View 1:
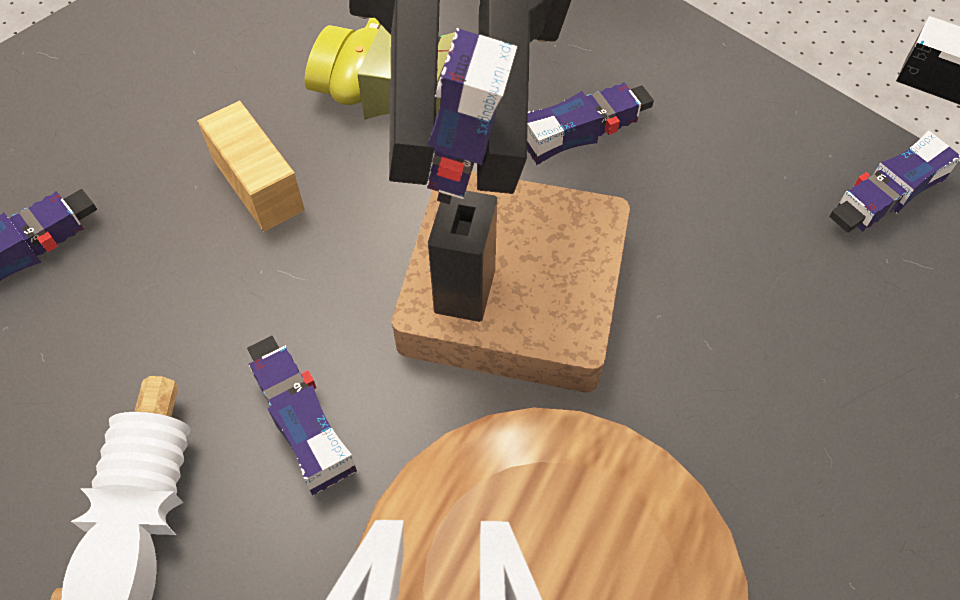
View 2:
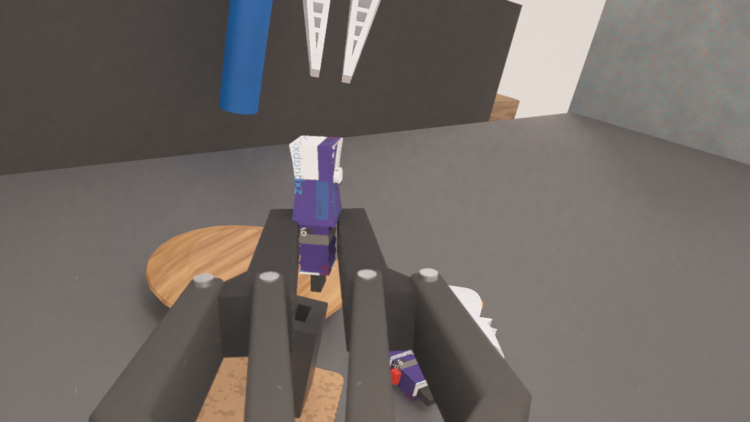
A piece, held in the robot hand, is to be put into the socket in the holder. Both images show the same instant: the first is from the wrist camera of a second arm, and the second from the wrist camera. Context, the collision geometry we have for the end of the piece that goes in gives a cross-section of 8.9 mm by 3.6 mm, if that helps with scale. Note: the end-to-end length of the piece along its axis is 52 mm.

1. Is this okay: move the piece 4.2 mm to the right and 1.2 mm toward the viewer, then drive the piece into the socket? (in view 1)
Not yet. Tilt the piece's rear end 9.6° to the left and 4.8° away from the viewer, pivoting on its tip. Then make that move, and guide it straight in.
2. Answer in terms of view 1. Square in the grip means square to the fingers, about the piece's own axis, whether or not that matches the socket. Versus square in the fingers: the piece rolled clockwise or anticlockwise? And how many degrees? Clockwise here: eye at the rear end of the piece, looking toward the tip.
clockwise, 13.0°
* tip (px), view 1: [446, 190]
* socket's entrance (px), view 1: [463, 220]
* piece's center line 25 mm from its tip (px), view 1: [460, 134]
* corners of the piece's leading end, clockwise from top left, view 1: [444, 176], [456, 180], [449, 204], [437, 200]
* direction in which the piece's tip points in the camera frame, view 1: [-0.17, 0.44, 0.88]
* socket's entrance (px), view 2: [301, 312]
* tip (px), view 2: [318, 286]
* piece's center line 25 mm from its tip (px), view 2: [317, 219]
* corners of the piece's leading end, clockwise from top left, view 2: [316, 280], [326, 281], [320, 292], [311, 291]
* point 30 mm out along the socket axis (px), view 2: [314, 238]
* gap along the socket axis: 12.3 mm
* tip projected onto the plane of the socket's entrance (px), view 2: [313, 315]
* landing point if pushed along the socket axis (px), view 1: [448, 217]
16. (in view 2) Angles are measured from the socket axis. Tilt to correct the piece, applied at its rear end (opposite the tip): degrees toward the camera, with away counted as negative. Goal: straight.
3.5°
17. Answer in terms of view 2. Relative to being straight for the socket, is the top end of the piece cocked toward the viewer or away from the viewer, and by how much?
Away from the viewer, 3.5°
